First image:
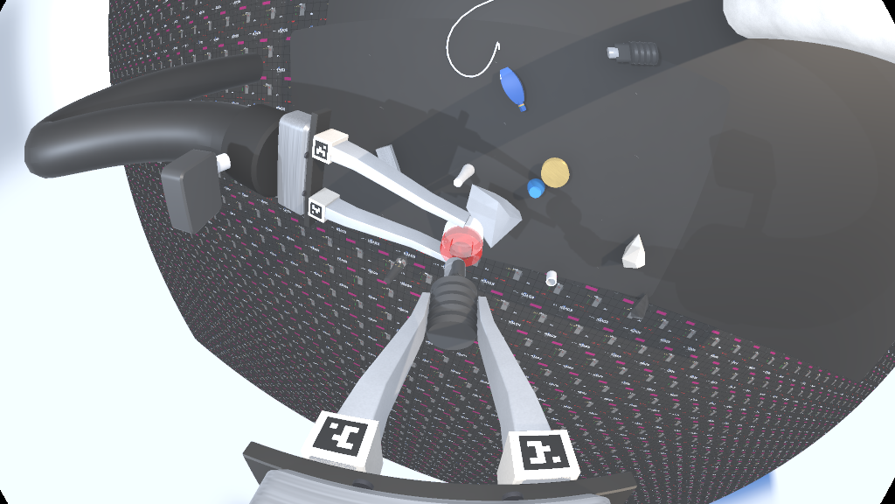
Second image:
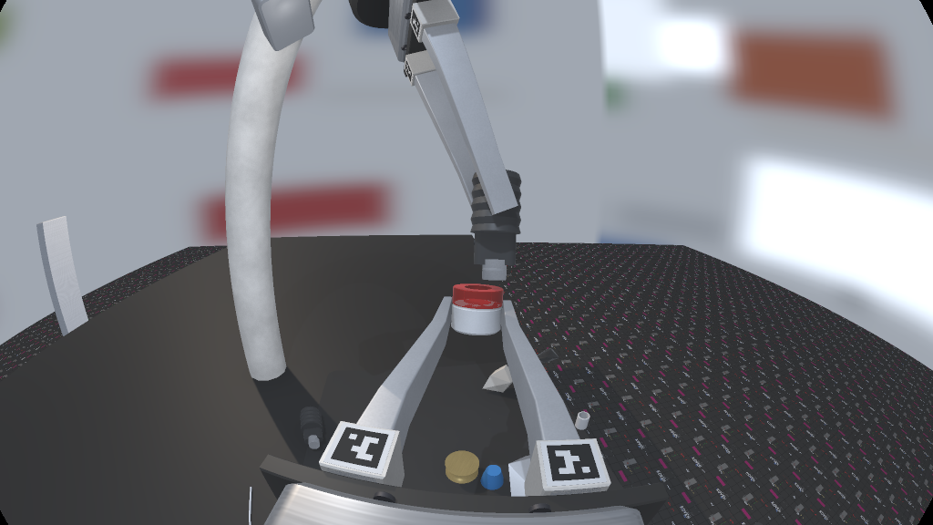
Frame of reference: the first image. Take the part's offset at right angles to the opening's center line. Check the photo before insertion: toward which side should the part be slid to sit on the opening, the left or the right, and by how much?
The right, 2 mm

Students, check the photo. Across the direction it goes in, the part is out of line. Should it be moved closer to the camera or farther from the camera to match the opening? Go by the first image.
Closer

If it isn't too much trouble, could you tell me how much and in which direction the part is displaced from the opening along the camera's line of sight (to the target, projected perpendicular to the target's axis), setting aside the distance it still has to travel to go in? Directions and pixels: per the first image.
8 mm away from the camera

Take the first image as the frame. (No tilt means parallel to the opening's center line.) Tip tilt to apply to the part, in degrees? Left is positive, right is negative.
-4°

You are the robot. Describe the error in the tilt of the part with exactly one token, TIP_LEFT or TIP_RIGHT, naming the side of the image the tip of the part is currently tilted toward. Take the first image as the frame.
TIP_LEFT

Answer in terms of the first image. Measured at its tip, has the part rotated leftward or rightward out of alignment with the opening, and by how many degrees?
Leftward, 4°
